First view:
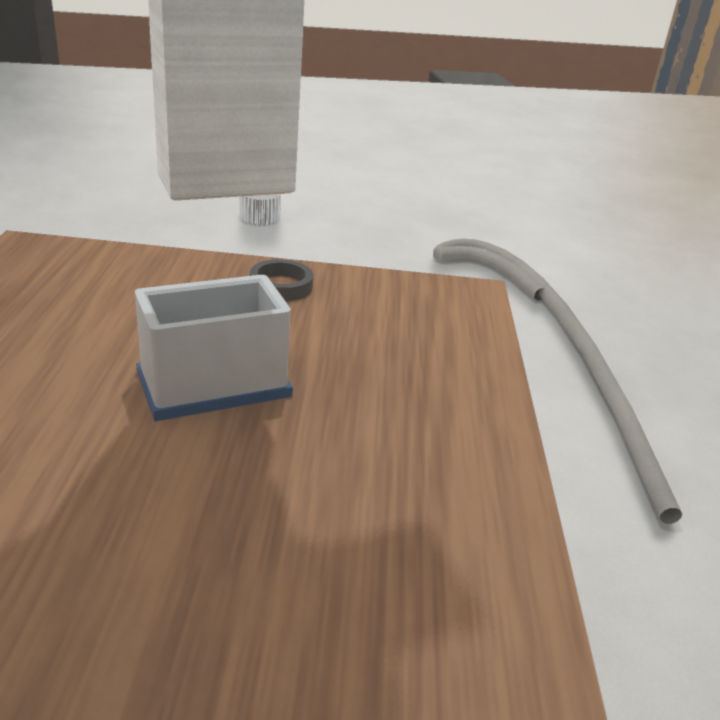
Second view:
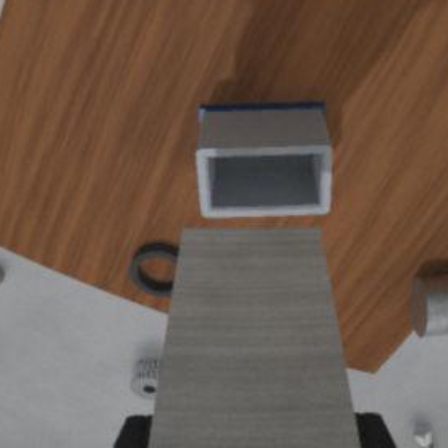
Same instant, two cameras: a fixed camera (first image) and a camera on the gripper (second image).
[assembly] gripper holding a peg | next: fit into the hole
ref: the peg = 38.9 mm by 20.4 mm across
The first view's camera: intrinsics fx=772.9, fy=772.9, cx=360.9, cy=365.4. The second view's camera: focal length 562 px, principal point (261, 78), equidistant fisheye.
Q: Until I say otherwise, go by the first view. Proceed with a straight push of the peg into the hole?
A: No. Shift the peg 5.0 mm to the left and 0.6 mm nearer to the camera. Then guide it straight in.

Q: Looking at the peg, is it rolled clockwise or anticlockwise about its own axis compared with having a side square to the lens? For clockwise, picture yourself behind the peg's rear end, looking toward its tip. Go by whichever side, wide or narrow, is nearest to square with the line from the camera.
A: anticlockwise

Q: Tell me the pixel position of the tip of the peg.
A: (226, 186)

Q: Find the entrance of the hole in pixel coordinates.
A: (212, 300)

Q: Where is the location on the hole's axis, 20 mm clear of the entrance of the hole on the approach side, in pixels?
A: (211, 246)

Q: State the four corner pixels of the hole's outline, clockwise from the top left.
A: (146, 292), (258, 279), (278, 307), (160, 323)

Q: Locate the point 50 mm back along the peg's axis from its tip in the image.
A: (225, 15)

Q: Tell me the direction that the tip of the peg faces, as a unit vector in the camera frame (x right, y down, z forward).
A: [-0.09, 0.83, 0.55]

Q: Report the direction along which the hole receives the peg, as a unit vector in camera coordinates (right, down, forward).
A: [-0.09, 0.84, 0.54]

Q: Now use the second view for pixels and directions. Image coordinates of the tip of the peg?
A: (251, 253)

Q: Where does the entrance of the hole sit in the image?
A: (265, 183)

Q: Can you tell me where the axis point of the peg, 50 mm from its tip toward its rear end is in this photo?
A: (253, 385)

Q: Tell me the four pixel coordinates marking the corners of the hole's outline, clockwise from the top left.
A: (207, 158), (321, 154), (320, 205), (211, 209)

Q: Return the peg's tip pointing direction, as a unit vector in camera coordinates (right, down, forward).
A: [-0.02, -0.35, 0.94]

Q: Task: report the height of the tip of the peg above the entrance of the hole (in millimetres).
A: 40.4 mm

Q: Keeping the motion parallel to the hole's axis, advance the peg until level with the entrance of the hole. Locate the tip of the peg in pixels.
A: (250, 181)

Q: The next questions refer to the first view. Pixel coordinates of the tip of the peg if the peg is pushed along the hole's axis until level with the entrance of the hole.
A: (227, 299)

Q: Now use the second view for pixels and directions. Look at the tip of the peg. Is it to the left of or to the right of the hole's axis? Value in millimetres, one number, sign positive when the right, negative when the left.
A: -5.0

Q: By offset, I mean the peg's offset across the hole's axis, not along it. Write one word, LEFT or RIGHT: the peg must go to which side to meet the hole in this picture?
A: RIGHT
